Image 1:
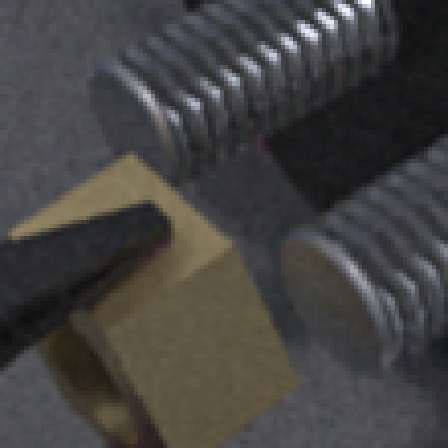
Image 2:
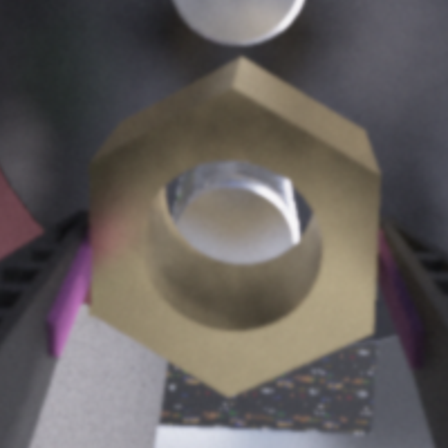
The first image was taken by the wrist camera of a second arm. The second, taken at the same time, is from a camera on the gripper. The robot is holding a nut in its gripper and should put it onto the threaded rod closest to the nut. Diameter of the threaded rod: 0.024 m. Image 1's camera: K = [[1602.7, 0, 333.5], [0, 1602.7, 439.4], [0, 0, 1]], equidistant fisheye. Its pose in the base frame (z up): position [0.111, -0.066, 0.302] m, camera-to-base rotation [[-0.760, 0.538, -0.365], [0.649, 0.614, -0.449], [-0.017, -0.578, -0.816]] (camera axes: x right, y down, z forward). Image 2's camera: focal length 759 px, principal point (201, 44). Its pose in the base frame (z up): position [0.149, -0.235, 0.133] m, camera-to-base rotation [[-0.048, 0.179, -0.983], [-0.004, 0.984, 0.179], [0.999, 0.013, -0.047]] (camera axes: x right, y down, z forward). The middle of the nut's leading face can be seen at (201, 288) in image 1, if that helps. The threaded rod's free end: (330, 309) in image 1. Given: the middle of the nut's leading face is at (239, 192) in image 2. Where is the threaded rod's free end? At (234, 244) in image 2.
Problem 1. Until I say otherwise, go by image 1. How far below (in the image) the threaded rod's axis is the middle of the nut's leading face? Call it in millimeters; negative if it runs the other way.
-12.2
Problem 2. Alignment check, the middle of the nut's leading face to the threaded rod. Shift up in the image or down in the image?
down
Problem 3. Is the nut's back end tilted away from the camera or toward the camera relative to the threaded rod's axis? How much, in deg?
away, 3 degrees
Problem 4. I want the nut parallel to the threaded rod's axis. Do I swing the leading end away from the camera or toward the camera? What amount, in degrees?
away, 3 degrees
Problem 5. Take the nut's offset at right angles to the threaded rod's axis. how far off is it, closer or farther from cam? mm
farther, 7.5 mm
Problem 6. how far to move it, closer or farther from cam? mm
closer, 7.5 mm
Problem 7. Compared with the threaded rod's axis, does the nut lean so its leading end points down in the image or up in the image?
up
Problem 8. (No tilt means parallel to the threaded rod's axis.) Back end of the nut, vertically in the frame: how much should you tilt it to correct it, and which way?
2°, up
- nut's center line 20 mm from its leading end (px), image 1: (85, 368)
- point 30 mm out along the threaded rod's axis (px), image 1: (156, 425)
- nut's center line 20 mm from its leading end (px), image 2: (231, 246)
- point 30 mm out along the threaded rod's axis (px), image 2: (232, 338)
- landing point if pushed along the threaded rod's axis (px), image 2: (239, 168)
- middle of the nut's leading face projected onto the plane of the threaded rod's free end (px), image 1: (265, 247)
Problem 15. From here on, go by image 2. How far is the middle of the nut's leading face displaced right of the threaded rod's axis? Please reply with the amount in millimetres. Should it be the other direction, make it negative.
0.9
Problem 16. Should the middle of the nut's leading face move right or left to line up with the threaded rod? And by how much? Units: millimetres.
left, 0.9 mm
